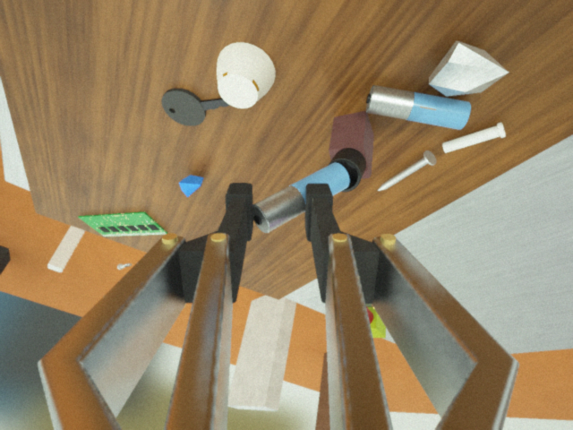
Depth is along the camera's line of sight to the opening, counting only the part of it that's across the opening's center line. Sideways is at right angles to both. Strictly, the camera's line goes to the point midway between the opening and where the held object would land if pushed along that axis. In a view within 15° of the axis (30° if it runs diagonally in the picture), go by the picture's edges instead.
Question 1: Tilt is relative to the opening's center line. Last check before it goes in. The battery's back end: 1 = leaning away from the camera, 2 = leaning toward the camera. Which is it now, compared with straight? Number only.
1
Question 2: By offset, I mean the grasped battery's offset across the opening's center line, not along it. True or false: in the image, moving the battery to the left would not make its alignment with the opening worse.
False
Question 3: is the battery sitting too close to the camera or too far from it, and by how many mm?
too close to the camera, 1.2 mm
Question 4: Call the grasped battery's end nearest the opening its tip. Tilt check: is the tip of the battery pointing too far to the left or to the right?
right
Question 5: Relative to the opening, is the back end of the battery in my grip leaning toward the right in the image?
No
